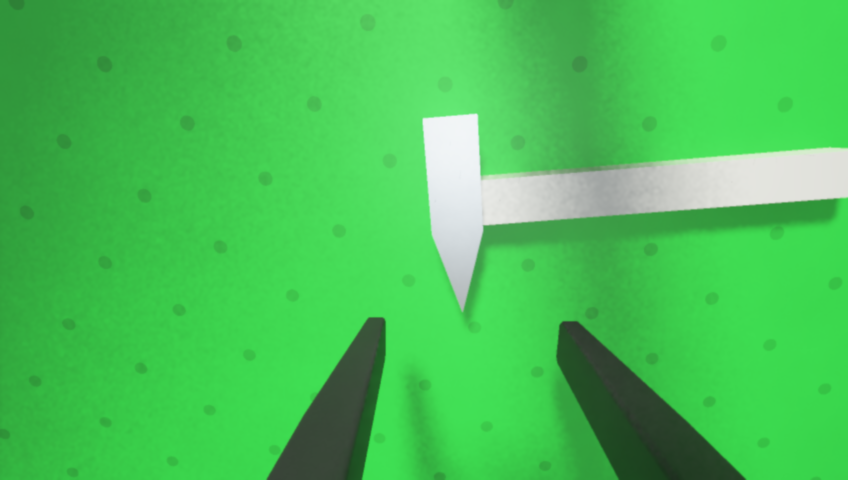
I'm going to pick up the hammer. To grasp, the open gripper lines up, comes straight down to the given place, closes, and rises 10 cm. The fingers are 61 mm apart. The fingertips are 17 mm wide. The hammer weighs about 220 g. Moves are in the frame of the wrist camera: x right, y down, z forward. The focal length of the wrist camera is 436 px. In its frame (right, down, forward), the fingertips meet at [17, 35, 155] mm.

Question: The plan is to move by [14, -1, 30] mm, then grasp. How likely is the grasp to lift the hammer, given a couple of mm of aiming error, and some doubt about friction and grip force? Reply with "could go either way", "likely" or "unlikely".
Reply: could go either way

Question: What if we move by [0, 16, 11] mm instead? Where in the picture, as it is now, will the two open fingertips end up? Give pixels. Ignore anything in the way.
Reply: [388, 374] and [548, 377]

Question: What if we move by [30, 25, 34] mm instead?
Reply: [462, 378] and [603, 381]
